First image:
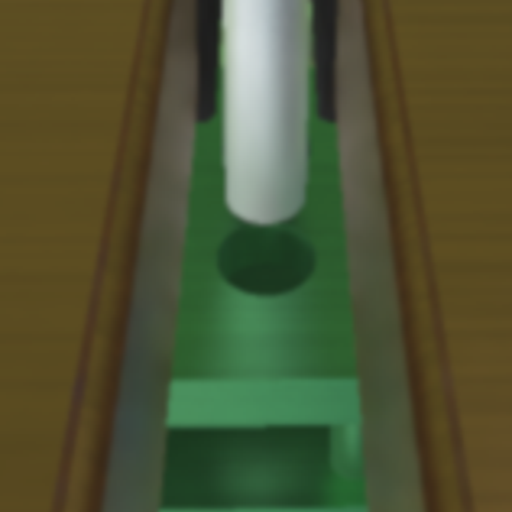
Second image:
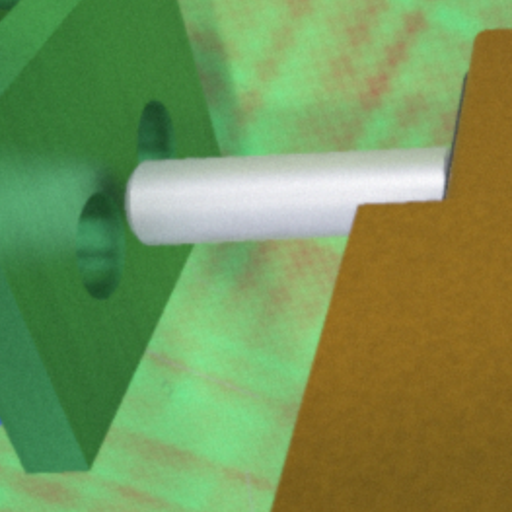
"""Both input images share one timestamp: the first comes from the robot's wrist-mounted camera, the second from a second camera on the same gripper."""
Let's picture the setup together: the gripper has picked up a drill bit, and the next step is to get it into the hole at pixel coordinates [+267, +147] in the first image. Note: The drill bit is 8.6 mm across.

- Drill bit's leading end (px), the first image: (265, 200)
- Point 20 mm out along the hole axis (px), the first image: (268, 4)
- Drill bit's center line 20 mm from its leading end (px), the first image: (266, 48)
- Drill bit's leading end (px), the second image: (140, 203)
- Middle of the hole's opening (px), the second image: (157, 147)
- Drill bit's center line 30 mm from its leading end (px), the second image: (432, 189)
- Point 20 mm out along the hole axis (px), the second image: (338, 138)
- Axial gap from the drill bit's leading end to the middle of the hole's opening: 2 mm
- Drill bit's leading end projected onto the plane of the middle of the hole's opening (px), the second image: (124, 204)
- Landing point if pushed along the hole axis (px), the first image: (265, 211)

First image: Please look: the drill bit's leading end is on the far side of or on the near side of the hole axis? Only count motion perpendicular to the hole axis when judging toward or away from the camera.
Near side

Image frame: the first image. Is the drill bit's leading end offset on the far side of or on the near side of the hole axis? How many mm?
Near side, 11 mm

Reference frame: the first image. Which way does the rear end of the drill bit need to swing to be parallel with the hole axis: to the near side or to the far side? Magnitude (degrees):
0.0°

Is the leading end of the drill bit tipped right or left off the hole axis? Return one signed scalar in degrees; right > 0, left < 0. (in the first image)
0.0

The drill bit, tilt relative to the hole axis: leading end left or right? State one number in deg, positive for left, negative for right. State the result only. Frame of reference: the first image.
0.0
